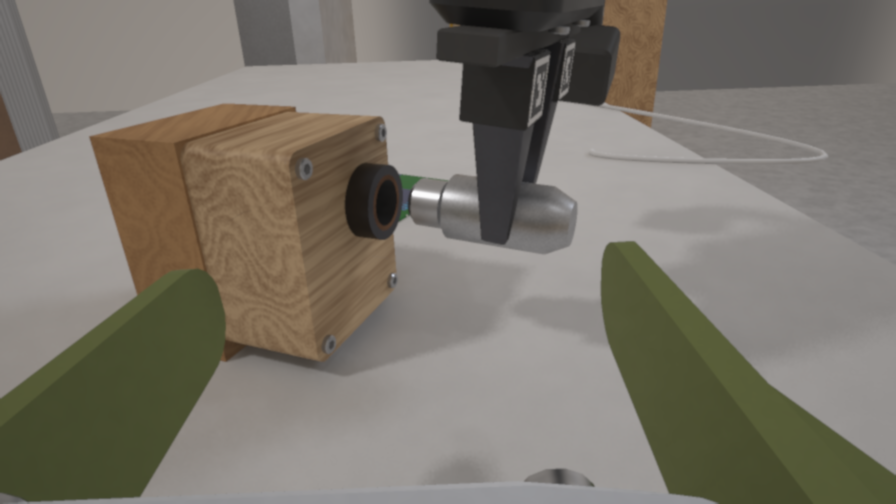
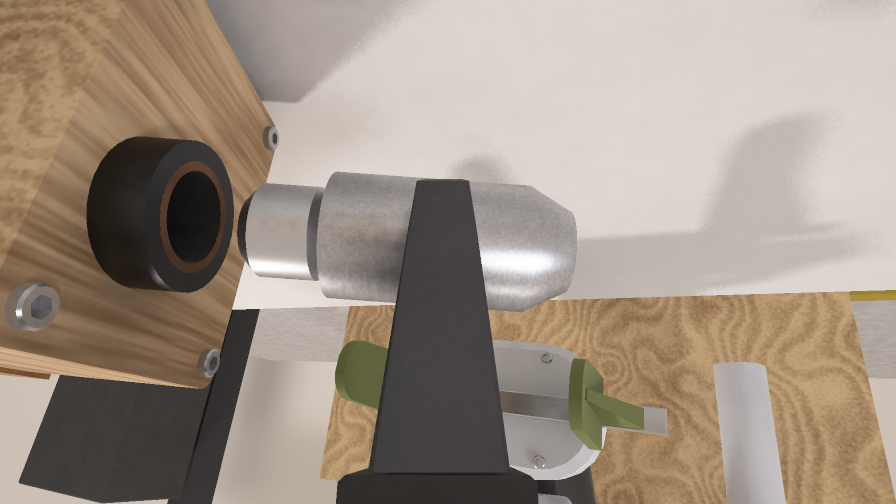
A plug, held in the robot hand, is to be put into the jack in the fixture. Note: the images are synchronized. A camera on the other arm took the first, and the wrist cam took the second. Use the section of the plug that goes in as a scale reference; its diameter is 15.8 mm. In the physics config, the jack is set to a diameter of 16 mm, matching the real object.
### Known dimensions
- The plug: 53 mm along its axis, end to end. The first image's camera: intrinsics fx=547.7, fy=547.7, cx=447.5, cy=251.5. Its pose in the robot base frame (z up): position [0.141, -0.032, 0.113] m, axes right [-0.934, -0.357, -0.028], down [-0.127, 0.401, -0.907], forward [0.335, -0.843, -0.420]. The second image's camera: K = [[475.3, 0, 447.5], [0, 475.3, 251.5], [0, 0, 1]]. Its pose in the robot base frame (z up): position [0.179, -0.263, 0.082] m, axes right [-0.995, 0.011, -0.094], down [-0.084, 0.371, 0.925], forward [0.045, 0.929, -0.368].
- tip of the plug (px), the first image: [414, 200]
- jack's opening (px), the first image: [386, 202]
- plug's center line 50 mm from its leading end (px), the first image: [562, 222]
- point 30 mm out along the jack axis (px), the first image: [469, 211]
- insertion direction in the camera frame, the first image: [-0.93, -0.13, 0.34]
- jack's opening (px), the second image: [196, 217]
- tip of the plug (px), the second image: [251, 229]
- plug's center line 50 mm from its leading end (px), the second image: [547, 250]
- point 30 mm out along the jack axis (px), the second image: [368, 231]
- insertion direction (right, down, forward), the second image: [-1.00, -0.08, 0.05]
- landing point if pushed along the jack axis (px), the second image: [191, 224]
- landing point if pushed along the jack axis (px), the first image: [387, 197]

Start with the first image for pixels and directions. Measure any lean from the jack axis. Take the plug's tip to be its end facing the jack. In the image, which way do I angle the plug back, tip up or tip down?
Tip down

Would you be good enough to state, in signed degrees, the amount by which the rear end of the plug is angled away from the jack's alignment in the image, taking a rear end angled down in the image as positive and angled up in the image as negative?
+2°

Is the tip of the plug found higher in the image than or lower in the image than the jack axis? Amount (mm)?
higher, 1.7 mm

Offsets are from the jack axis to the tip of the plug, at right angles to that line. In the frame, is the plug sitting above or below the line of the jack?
Above

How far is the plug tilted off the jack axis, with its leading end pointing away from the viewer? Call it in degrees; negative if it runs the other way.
1
